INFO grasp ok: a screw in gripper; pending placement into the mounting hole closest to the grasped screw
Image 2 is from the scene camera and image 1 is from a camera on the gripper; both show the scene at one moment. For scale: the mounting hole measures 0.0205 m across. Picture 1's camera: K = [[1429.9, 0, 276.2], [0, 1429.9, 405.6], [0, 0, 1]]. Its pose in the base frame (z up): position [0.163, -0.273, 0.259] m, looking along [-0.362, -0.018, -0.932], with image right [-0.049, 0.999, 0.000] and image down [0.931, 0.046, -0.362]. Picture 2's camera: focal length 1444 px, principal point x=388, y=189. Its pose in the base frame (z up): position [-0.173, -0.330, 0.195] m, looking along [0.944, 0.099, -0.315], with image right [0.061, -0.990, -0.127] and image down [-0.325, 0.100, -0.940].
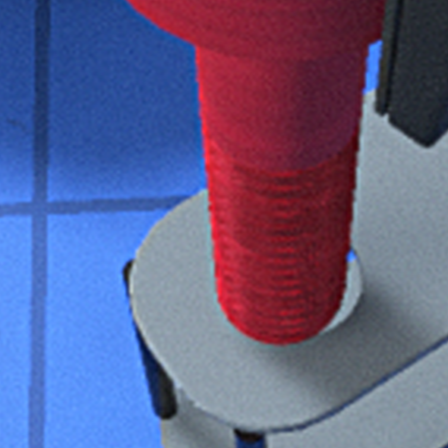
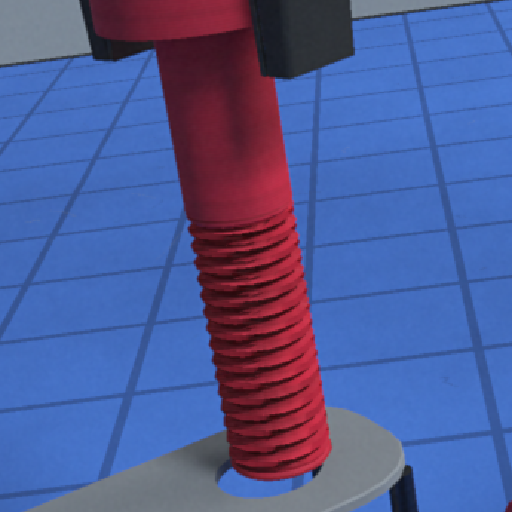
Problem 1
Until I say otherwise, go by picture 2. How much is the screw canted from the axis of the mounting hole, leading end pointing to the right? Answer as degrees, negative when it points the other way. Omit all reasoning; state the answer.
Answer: 0.0
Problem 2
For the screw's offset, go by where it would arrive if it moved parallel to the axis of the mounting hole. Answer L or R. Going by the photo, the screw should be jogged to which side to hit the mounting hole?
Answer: L
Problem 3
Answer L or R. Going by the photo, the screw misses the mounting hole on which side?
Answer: R
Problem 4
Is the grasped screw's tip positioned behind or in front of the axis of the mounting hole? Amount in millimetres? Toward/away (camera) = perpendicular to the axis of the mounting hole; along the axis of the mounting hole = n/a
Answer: 2 mm behind
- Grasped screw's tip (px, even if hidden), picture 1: x=280, y=288
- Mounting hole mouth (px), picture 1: x=295, y=276
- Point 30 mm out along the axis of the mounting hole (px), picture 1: x=298, y=175
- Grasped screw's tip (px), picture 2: x=281, y=456
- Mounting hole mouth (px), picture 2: x=269, y=469
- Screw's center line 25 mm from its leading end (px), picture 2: x=261, y=336
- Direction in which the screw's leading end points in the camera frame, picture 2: [0.13, 0.94, 0.32]
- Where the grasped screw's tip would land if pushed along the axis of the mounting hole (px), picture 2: x=282, y=461
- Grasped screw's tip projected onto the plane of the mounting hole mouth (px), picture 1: x=280, y=291
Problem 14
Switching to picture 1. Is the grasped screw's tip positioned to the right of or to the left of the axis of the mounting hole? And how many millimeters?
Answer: 2 mm left
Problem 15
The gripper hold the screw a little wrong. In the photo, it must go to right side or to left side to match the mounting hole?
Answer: Right side
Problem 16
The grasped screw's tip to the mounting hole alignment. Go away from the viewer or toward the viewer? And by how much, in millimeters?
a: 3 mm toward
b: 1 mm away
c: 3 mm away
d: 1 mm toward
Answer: c
